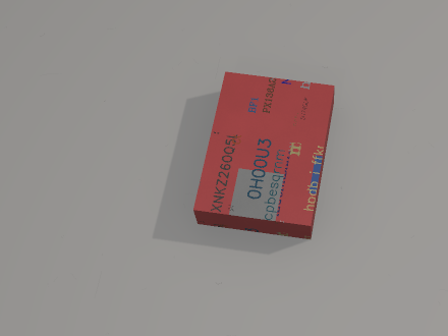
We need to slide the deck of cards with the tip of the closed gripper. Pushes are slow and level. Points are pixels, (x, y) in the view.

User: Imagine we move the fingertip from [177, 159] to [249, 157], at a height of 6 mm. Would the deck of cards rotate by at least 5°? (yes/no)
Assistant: no

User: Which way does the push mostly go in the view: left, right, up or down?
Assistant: right
